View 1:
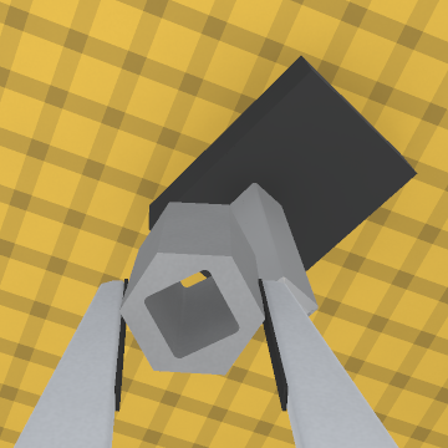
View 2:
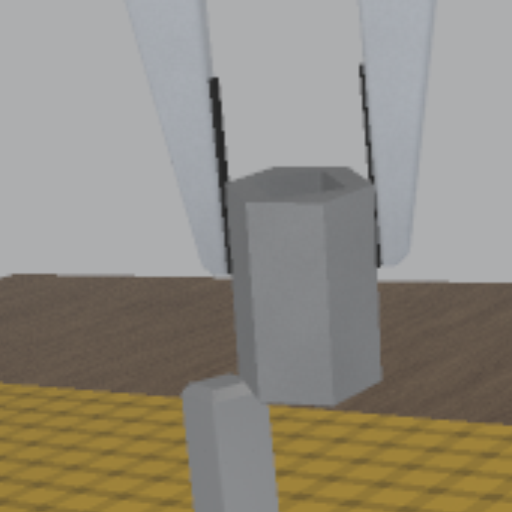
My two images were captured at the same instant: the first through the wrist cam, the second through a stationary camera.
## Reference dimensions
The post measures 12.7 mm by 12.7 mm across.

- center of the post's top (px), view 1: (283, 312)
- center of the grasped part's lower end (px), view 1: (196, 251)
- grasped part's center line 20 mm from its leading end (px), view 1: (194, 282)
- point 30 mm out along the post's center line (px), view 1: (305, 391)
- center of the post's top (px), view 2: (222, 381)
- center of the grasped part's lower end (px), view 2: (309, 378)
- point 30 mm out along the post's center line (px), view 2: (206, 231)
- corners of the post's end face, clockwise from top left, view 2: (186, 382), (230, 371), (259, 379), (214, 391)
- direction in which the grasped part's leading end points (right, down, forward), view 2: [0.07, 0.96, 0.29]
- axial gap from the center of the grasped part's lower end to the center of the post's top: 4.6 mm
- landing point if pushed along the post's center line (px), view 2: (311, 403)
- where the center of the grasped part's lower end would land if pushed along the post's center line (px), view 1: (195, 242)

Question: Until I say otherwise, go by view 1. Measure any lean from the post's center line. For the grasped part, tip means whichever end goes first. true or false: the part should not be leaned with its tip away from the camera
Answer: true

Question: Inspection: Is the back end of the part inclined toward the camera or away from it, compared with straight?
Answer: The back end is inclined 10° toward the camera.

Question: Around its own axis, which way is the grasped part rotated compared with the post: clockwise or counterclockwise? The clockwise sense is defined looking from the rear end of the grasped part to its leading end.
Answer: clockwise

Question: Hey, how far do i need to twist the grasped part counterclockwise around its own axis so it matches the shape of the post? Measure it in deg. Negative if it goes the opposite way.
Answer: 18

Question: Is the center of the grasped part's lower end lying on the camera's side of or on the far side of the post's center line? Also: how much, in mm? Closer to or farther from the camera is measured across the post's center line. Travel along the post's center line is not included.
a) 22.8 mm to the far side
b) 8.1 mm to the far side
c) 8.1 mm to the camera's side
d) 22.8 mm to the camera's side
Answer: d

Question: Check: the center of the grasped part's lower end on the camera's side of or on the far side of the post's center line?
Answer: camera's side

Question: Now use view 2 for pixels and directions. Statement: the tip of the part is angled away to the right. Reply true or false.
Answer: false
